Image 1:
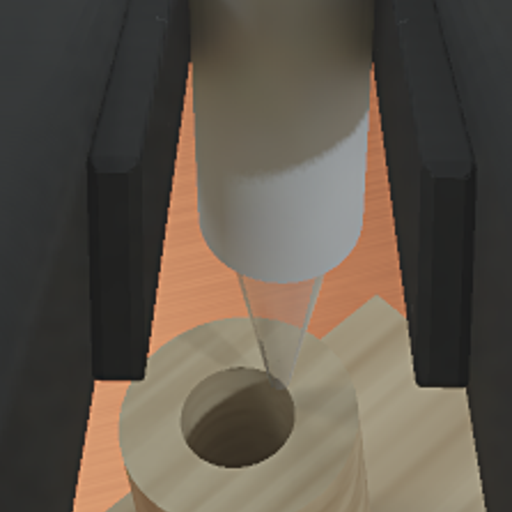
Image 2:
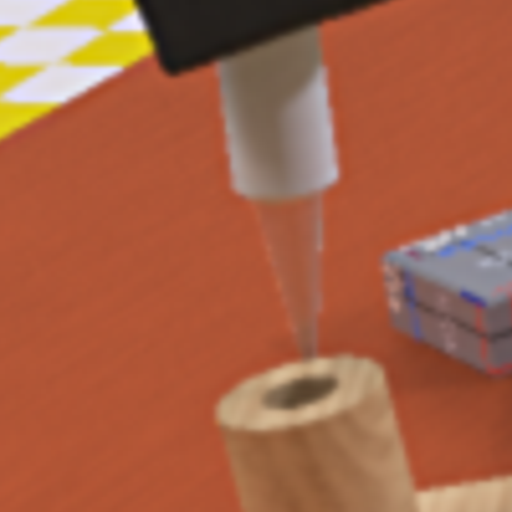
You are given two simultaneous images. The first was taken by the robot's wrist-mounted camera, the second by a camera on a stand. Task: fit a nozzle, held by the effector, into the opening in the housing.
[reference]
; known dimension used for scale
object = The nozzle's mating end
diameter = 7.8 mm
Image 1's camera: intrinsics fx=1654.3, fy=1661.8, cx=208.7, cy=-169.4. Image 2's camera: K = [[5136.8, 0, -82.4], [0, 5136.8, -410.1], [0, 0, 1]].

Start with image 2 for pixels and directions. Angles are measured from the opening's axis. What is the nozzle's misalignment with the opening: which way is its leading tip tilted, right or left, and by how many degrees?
Left, 7.1 degrees

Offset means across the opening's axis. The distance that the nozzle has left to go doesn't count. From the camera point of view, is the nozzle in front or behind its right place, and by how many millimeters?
Behind, 3.1 mm

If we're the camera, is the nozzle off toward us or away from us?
away from us

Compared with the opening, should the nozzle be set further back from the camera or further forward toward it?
Further forward

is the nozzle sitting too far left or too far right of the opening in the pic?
too far right
